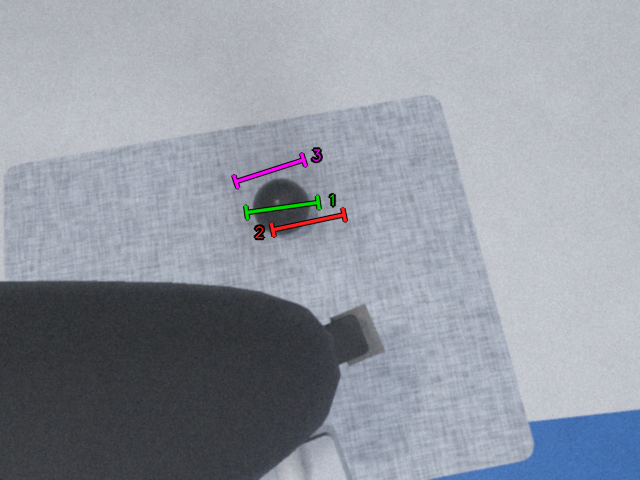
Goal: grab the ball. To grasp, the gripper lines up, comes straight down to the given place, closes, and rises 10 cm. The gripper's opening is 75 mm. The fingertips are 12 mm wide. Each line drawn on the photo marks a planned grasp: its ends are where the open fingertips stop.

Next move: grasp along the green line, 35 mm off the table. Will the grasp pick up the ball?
Yes
